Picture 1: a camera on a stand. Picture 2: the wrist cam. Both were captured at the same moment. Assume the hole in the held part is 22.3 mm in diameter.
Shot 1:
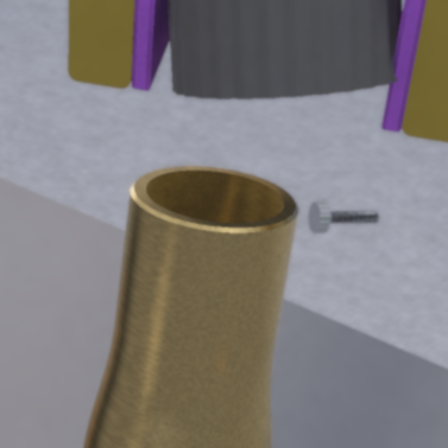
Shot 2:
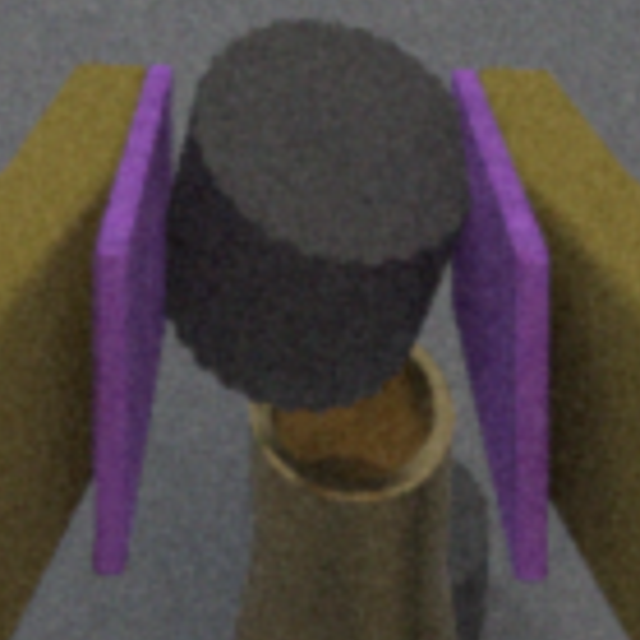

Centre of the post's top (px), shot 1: (214, 195)
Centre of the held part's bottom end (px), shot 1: (286, 83)
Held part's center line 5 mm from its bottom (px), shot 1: (285, 40)
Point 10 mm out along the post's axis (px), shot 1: (226, 118)
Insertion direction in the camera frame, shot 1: [-0.08, 0.87, 0.49]
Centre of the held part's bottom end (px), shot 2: (289, 275)
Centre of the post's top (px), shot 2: (351, 399)
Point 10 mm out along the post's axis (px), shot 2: (353, 323)
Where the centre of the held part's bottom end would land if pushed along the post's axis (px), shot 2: (288, 396)
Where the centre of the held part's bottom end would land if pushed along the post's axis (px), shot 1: (266, 205)
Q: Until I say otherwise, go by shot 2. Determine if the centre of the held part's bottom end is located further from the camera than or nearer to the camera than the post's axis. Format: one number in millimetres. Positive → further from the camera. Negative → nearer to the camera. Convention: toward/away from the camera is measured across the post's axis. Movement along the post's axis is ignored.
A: 0.0
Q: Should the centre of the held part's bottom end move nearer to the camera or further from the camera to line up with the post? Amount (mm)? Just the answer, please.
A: 0.0 mm
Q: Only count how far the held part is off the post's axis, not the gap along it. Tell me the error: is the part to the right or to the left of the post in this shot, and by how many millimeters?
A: To the left, 6.5 millimeters
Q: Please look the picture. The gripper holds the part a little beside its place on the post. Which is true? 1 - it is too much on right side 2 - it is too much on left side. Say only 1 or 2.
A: 2
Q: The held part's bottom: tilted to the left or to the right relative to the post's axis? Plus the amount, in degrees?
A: 12 deg left
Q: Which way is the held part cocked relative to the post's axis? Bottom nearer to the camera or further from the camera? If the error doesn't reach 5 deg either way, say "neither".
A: Further
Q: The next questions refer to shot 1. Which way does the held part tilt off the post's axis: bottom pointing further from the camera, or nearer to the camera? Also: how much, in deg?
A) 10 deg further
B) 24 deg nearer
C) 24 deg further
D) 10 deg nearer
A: D
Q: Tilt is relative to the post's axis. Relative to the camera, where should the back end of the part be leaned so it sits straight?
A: Toward the camera
